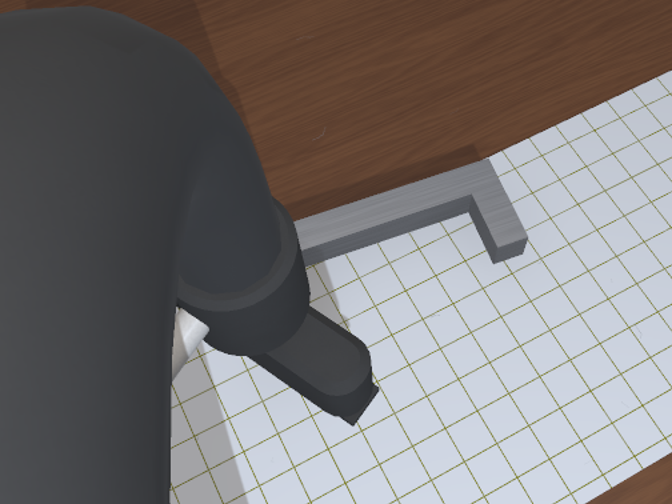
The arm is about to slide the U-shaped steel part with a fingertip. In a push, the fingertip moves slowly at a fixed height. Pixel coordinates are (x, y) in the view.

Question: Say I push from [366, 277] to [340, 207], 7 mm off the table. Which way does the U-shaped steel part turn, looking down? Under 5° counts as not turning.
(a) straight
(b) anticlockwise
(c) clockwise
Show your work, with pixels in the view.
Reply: In the view, it goes mostly up.
The center of mass is at [383, 232].
The push's line passes left of the center of mass.
Pushing up, left of the center of mass, turns it clockwise.
Answer: c
